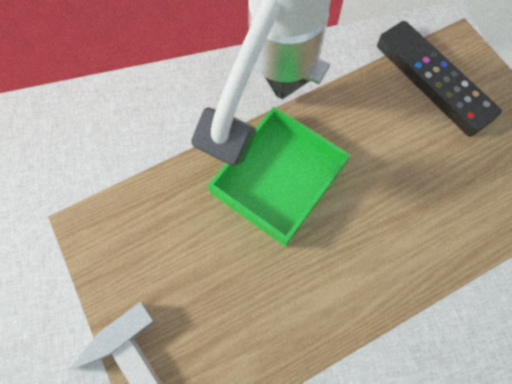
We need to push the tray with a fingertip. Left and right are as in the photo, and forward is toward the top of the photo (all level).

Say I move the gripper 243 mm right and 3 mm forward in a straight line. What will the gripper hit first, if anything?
The remote
